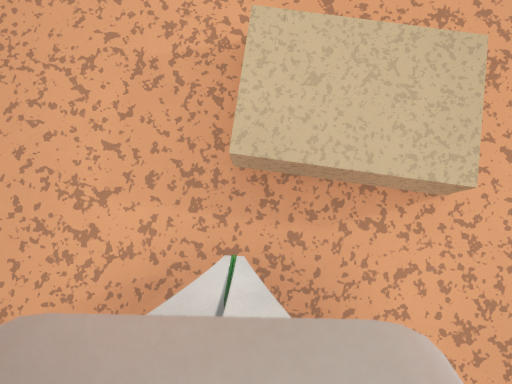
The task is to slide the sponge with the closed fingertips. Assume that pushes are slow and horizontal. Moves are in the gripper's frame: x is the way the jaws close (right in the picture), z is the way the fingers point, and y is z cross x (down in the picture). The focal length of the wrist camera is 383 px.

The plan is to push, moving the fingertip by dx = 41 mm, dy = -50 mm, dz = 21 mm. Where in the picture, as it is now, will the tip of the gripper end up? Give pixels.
(335, 131)

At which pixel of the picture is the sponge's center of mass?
(352, 104)

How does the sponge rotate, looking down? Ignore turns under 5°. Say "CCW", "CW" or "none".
none
